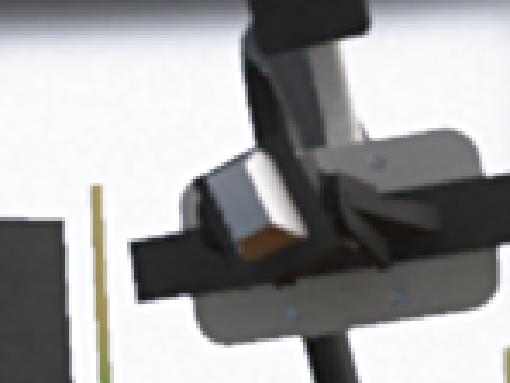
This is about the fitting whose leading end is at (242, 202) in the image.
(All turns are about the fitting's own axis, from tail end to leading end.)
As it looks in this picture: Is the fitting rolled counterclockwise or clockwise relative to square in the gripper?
counterclockwise

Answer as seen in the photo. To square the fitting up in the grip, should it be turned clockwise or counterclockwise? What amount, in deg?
17° clockwise

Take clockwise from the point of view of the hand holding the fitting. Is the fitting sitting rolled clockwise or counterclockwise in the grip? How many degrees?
17° clockwise

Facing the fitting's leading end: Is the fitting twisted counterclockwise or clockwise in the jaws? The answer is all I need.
counterclockwise
